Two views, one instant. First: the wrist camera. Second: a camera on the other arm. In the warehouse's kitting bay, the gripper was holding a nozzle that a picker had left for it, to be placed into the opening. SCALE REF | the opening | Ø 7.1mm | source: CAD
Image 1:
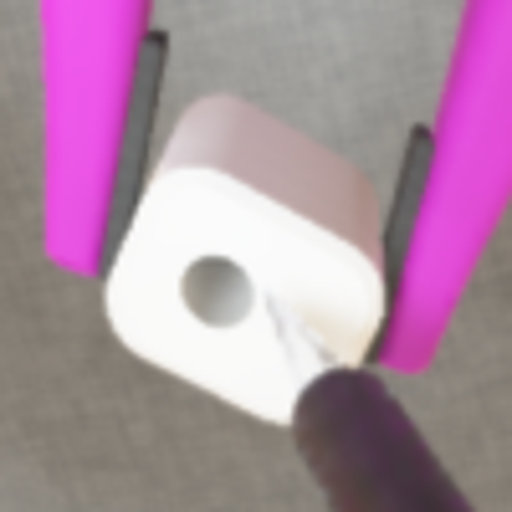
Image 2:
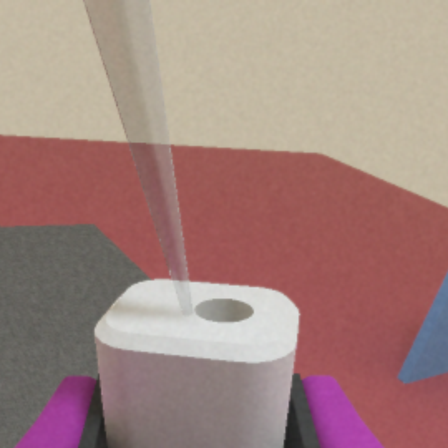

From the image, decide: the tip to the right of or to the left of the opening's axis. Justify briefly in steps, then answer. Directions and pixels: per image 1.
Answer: Tip at (266, 290), opening at (217, 292)
Gap along the axis ≈ 0.3 mm
Pushed straight in, it lands at (266, 289)
Its miss has a component of 48.0 px to the right
Scale that way ≈ 11.09 px/mm
Offset = 48.0 / 11.09 = 4.3 mm
Final answer: right
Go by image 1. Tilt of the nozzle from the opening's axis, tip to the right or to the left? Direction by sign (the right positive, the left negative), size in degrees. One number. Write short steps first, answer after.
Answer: Tip at (266, 290)
50 mm back along its center line: (383, 483)
If it were straight, that would be at (234, 495)
The difference has a component of 143.6 px to the right
At about 14.55 px/mm, that's 143.6 / 14.55 = 9.9 mm
Its back end leans asin(9.9 / 50) = 11° that way, so its tip points to the left
Final answer: -11
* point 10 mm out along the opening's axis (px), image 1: (209, 324)
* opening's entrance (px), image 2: (224, 310)
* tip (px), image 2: (188, 313)
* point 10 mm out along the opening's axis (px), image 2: (227, 225)
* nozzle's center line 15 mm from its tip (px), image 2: (158, 181)
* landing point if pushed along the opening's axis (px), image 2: (188, 315)
